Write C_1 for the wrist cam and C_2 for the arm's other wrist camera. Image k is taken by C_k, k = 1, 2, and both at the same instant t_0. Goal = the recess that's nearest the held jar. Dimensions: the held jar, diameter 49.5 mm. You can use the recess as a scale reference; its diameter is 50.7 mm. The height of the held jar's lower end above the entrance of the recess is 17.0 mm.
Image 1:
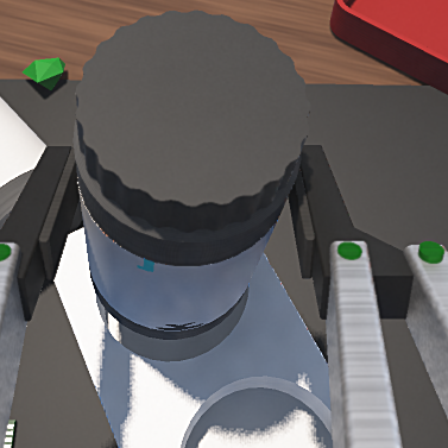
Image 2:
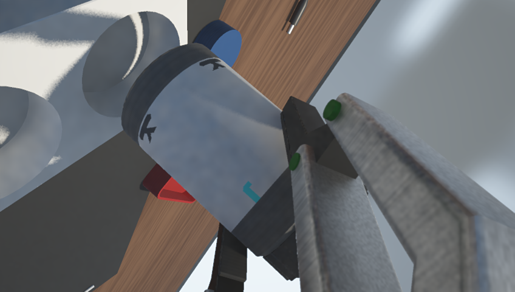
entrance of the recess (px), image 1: (172, 279)
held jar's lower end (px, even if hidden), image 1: (170, 258)
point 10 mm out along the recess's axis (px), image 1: (170, 270)
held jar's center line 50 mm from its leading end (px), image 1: (182, 183)
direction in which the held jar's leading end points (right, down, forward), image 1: [-0.11, 0.57, 0.81]
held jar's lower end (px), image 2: (167, 90)
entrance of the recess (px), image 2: (137, 68)
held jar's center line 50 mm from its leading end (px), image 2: (253, 167)
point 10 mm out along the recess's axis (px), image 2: (153, 81)
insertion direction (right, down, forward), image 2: [-0.78, -0.59, 0.23]
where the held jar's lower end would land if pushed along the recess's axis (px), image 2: (139, 69)
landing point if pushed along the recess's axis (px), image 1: (173, 275)

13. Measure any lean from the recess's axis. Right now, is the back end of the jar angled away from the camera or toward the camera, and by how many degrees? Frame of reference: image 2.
Away from the camera, 6 degrees

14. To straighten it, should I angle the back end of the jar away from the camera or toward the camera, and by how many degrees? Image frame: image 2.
Toward the camera, 6 degrees

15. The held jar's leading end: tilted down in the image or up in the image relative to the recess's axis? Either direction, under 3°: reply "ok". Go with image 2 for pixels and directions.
up

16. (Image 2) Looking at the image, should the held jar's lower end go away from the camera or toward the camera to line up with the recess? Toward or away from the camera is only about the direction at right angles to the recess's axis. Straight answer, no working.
toward

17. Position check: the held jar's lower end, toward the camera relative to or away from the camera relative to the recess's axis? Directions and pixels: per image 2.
away
